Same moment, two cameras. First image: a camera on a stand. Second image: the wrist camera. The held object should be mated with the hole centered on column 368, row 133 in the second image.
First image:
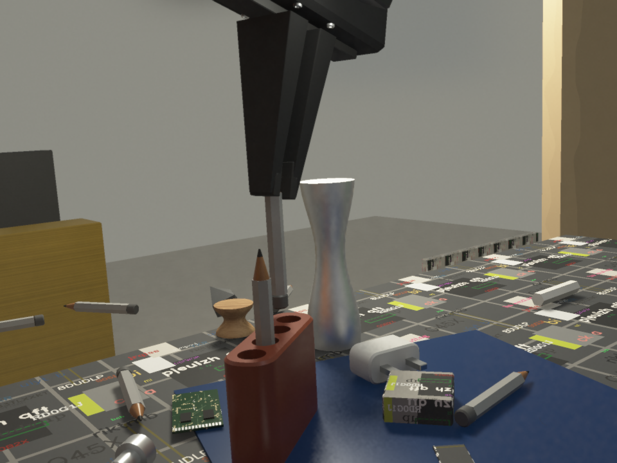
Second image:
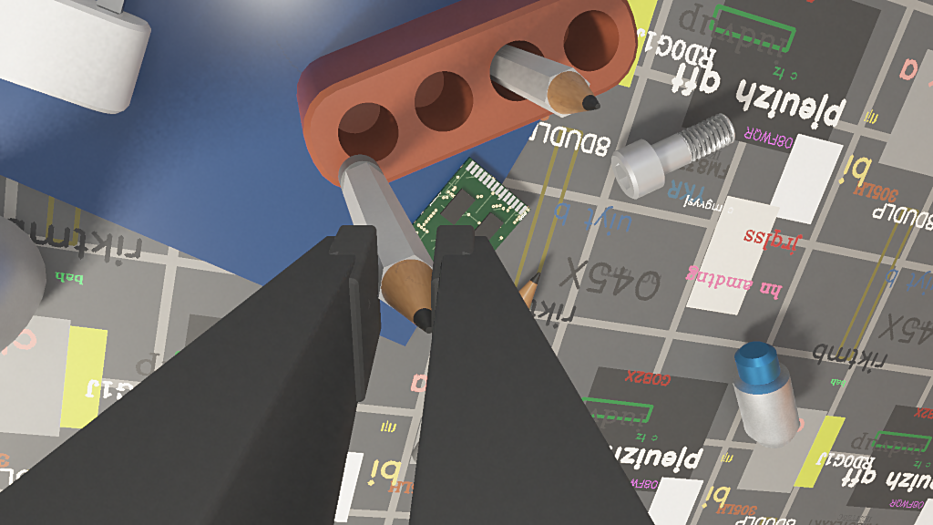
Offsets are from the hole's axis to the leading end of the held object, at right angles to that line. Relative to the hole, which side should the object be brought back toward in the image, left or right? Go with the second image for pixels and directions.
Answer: Right
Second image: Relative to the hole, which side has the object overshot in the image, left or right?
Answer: Left
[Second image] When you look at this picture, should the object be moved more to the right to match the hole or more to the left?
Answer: right
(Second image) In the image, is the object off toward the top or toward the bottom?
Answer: Bottom
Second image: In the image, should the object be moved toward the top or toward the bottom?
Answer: Top
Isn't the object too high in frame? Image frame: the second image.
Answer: No
